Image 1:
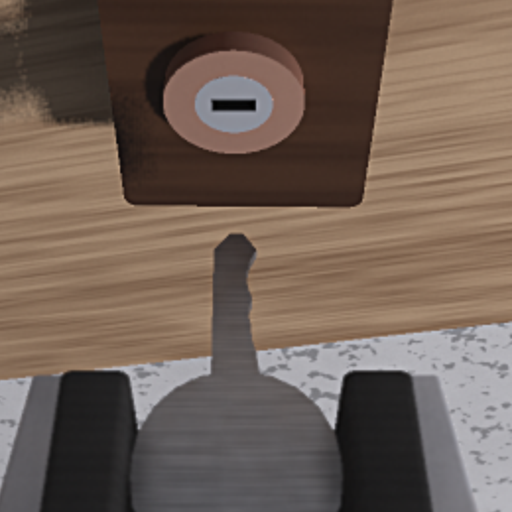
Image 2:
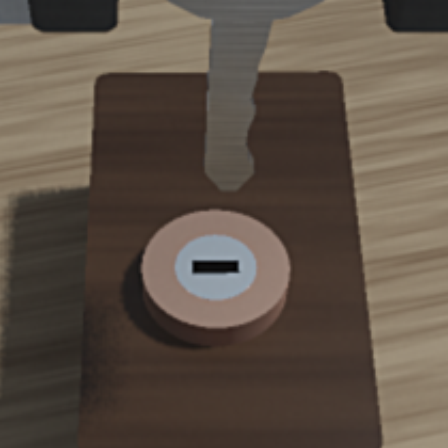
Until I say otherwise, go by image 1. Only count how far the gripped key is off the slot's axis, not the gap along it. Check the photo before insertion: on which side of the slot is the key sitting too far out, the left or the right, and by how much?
The right, 1 mm

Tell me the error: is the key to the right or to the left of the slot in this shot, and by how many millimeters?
To the right, 1 millimeter

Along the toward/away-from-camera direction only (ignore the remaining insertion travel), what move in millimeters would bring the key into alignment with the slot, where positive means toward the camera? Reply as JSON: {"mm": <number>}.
{"mm": 6}

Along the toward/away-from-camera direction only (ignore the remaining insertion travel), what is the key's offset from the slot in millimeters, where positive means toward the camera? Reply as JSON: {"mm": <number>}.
{"mm": -6}
